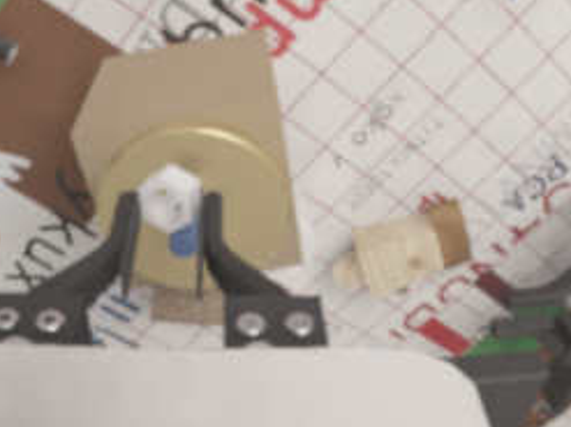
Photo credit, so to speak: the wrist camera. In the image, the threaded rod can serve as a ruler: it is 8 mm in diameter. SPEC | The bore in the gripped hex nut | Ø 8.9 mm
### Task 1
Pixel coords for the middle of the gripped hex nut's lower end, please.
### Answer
[176, 191]
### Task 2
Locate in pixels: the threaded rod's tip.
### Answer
[182, 247]
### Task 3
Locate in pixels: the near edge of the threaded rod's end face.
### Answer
[183, 236]
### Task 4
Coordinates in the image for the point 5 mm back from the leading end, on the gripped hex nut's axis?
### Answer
[168, 202]
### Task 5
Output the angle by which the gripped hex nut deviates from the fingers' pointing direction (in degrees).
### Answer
20
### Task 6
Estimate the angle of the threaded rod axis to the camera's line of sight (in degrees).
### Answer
38
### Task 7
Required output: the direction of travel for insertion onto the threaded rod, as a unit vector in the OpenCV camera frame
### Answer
[0.00, -0.55, 0.83]
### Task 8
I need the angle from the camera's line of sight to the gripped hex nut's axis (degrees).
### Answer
37
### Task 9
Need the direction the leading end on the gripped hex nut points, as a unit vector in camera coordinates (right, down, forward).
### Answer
[0.33, -0.47, 0.82]
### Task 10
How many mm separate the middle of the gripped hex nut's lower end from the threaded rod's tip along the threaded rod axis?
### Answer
10 mm
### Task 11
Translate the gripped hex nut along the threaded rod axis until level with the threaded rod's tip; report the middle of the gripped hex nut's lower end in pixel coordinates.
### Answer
[178, 169]
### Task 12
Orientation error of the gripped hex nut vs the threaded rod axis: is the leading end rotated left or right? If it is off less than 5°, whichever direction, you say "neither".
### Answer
Right
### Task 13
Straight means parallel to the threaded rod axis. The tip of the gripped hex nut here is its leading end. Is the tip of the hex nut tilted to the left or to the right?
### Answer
The tip is tilted to the right.
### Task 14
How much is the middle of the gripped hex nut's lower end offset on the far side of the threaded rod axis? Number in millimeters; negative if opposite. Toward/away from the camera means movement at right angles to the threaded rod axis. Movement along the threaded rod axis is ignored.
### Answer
-25
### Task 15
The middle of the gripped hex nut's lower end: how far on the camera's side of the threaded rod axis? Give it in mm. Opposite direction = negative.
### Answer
+25
